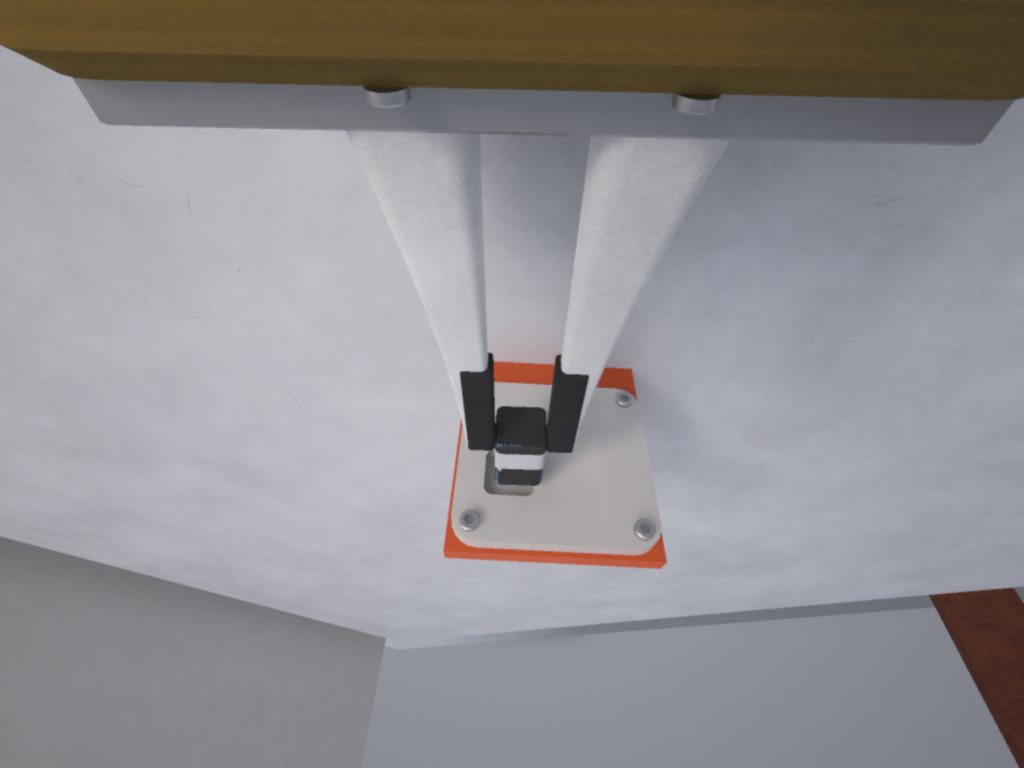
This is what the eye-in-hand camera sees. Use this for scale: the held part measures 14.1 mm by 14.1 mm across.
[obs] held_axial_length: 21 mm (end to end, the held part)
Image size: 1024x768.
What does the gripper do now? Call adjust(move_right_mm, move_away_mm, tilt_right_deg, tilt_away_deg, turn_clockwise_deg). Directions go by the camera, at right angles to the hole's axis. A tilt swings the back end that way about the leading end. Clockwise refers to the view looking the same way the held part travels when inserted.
adjust(-2.6, -1.6, 1, 0, 1)
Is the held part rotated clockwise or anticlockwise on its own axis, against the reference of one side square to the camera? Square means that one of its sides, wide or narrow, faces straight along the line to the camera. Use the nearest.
Anticlockwise
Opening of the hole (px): (509, 472)
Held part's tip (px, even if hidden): (518, 465)
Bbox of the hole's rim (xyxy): [482, 449, 534, 496]
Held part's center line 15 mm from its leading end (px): (520, 438)
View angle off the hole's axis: 28.3 deg
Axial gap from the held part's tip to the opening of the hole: 0.19 cm
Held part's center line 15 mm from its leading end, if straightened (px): (521, 439)
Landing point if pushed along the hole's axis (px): (518, 468)
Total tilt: 1.2 deg
